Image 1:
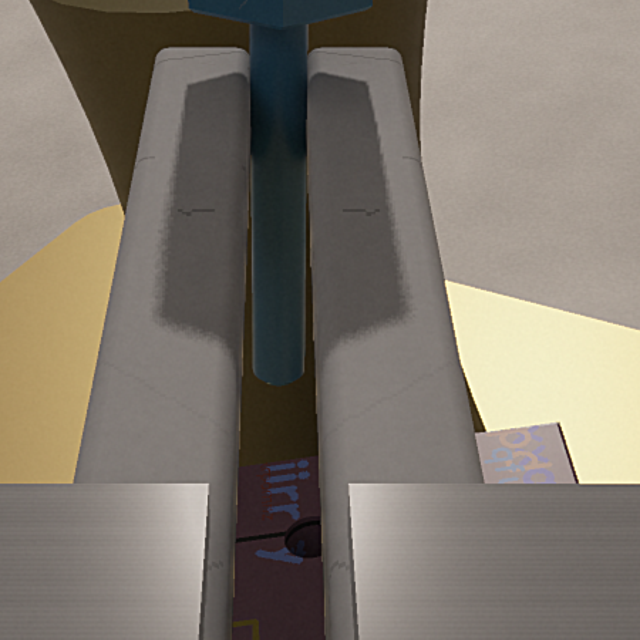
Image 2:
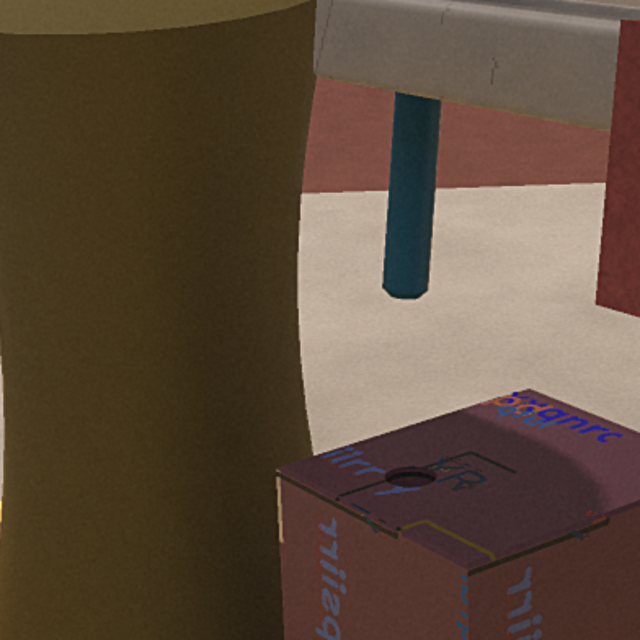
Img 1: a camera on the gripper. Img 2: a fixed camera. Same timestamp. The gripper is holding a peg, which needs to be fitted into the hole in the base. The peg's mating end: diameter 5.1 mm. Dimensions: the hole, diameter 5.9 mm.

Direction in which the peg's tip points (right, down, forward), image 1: [0.00, 0.91, 0.42]
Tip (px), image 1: (278, 375)
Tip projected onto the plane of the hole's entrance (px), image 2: (409, 477)
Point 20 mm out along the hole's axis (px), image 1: (284, 389)
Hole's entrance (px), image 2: (410, 476)
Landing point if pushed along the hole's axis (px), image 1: (309, 537)
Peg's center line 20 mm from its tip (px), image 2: (417, 115)
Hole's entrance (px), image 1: (311, 536)
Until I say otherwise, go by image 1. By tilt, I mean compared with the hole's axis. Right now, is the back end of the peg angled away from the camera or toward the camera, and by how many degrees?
Away from the camera, 1.8 degrees
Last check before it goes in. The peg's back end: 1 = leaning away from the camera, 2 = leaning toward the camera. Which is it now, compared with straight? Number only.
1
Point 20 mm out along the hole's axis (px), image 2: (406, 311)
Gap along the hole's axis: 21.8 mm
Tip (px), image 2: (404, 296)
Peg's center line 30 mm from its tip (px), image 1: (278, 100)
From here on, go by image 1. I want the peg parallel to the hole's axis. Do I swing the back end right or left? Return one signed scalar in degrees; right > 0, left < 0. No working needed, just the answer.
-8.8
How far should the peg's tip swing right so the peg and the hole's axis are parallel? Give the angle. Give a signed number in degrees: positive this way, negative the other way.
8.8
